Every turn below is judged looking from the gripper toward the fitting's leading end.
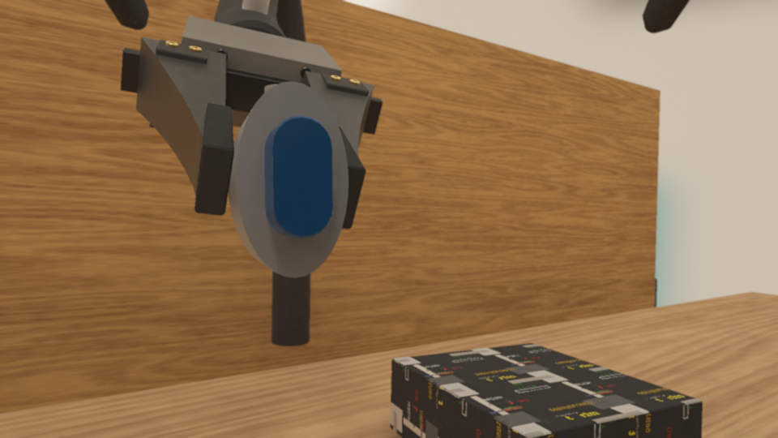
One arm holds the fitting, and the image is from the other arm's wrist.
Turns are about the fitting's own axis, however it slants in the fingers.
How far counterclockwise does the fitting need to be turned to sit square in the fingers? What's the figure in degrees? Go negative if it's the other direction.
7
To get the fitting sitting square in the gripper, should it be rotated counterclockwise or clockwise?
Counterclockwise
